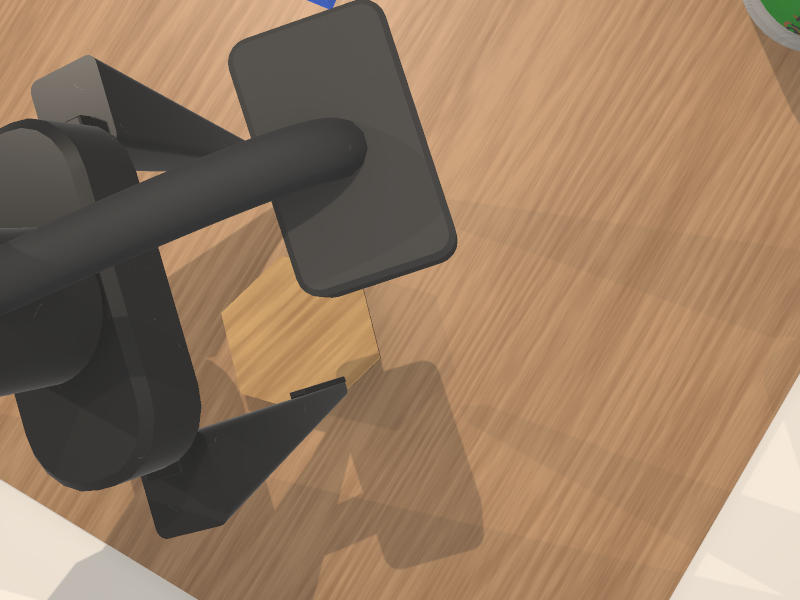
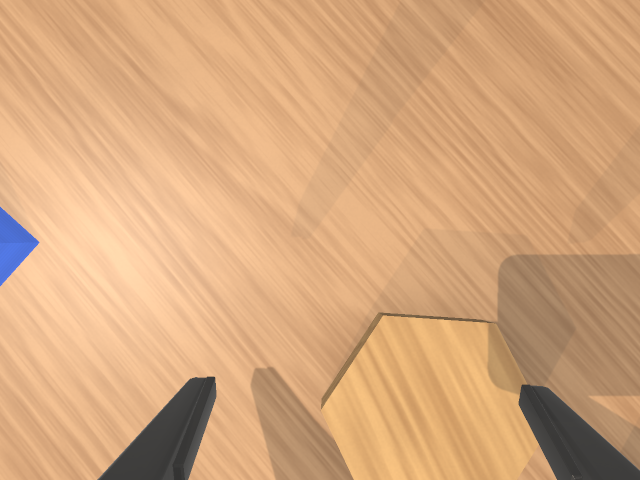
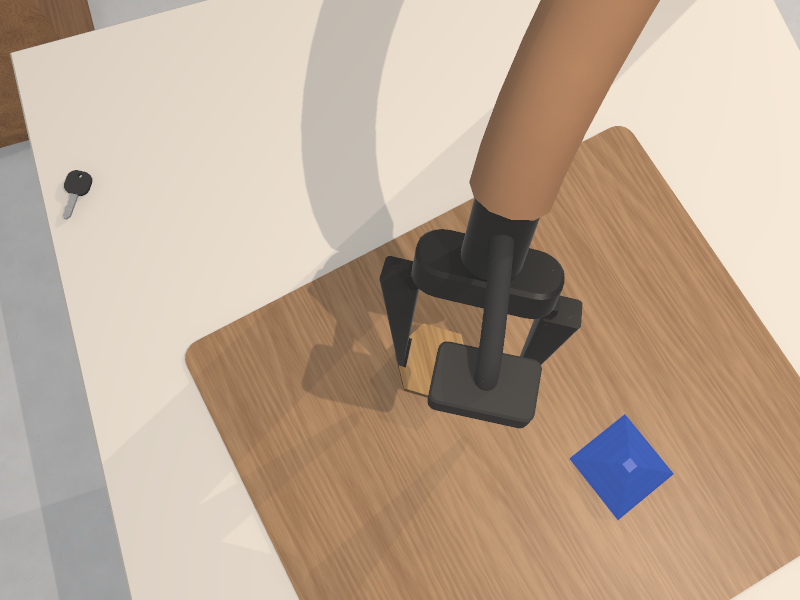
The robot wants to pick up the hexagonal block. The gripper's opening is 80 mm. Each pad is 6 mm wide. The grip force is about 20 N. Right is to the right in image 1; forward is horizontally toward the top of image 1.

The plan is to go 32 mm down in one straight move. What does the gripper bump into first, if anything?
The hexagonal block
